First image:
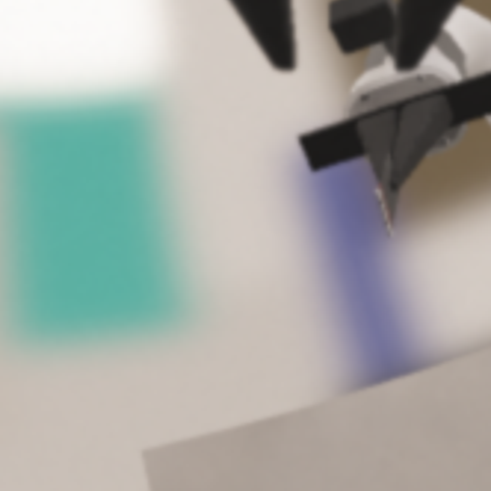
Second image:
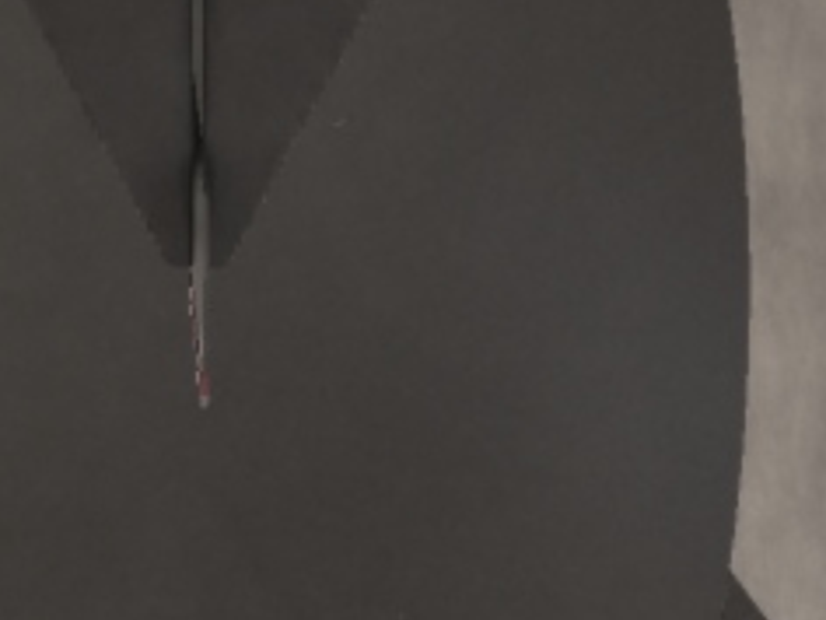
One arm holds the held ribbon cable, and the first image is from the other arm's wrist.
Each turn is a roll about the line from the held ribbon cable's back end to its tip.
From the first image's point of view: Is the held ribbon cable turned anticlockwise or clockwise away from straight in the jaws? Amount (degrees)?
clockwise, 5°
